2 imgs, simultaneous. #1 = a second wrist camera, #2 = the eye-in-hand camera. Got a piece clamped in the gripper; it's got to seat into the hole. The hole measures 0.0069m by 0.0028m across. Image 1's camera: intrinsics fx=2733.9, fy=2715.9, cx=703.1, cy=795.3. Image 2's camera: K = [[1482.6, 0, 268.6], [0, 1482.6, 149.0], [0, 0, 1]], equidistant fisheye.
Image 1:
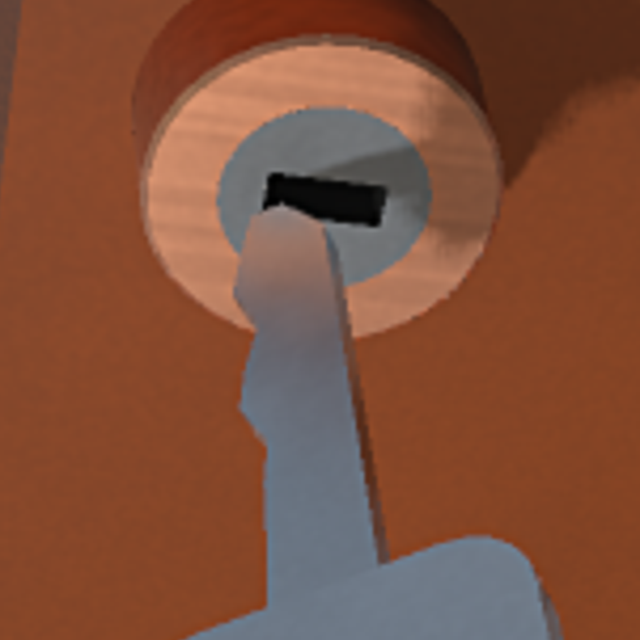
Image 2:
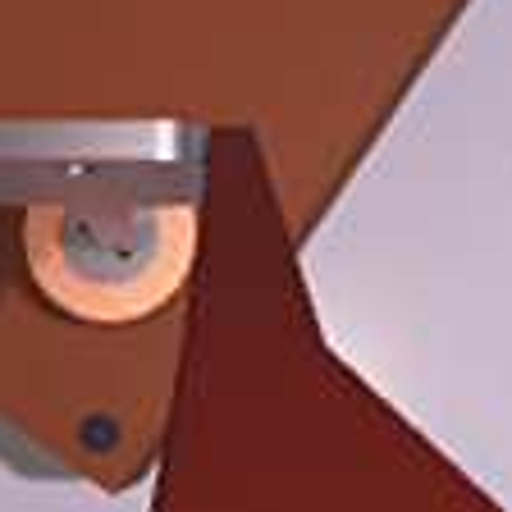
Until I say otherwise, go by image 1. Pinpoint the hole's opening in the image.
(325, 199)
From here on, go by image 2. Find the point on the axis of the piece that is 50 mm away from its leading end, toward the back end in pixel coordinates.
(75, 146)
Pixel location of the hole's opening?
(109, 234)
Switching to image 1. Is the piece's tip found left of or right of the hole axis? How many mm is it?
Left, 3.0 mm
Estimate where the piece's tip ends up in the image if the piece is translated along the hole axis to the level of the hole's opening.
(271, 204)
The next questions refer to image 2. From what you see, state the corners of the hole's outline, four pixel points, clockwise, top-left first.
(92, 207), (139, 240), (126, 260), (78, 227)
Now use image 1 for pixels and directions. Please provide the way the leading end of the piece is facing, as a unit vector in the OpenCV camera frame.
[-0.19, -0.75, 0.63]
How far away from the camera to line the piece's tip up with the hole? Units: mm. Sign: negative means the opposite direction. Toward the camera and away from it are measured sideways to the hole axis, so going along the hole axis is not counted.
+0.2
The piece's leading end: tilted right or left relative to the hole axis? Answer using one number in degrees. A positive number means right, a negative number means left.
+1
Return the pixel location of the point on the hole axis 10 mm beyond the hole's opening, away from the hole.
(344, 302)
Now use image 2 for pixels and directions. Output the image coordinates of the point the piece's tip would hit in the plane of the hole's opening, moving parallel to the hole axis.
(133, 243)
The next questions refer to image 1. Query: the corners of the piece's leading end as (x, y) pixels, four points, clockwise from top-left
(251, 215), (282, 204), (297, 231), (267, 243)
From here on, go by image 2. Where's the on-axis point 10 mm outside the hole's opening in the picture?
(96, 224)
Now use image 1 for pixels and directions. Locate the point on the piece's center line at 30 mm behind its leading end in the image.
(328, 596)
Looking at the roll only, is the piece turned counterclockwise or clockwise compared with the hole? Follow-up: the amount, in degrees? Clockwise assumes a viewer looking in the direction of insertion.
Counterclockwise, 34°
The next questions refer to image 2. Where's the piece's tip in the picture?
(131, 241)
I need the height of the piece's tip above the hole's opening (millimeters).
2.0 mm
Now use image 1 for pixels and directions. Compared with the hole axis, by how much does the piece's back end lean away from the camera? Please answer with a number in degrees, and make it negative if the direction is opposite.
+3
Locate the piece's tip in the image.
(274, 223)
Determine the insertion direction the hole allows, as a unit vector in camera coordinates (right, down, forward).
[-0.20, -0.71, 0.67]
